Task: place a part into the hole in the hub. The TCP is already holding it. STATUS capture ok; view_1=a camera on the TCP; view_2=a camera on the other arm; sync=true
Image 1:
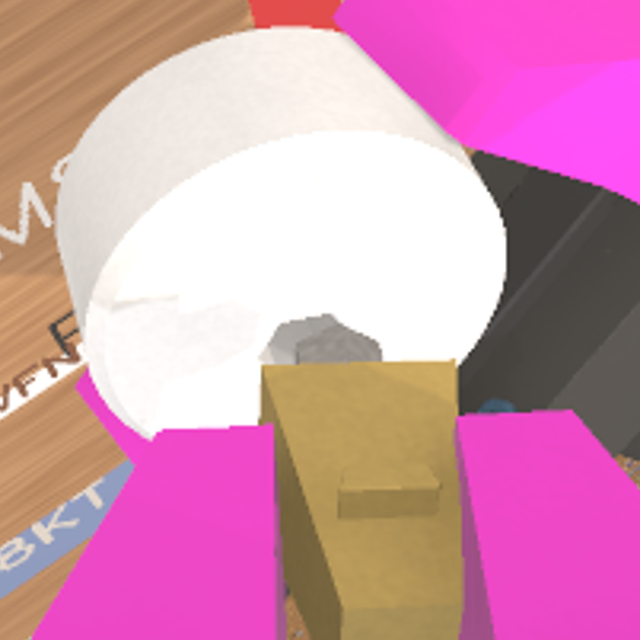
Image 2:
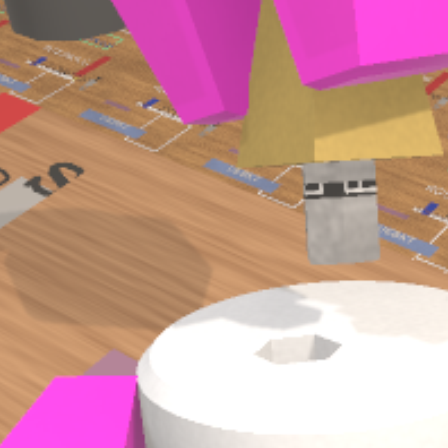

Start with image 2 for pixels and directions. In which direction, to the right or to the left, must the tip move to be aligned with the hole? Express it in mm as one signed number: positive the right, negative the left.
-4.9
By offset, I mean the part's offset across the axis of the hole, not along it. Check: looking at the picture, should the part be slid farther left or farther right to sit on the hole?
Farther left
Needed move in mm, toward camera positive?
3.2 mm
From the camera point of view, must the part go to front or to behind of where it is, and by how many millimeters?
To front, 3.2 mm
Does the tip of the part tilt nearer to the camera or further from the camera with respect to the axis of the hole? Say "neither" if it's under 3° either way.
Nearer
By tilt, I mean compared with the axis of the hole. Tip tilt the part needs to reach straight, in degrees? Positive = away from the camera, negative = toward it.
+12°
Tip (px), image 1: (335, 359)
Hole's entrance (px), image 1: (306, 351)
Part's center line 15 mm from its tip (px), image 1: (364, 491)
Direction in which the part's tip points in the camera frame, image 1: [-0.11, -0.57, 0.81]
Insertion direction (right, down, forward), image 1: [-0.27, -0.65, 0.71]
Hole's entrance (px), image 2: (297, 346)
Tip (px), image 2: (343, 260)
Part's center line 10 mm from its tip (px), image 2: (337, 154)
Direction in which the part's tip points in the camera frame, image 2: [0.06, 0.99, 0.08]
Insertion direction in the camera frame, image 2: [0.08, 0.96, 0.29]
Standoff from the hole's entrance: 7.0 mm
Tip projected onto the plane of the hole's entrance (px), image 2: (348, 330)
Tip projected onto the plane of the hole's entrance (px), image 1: (310, 300)
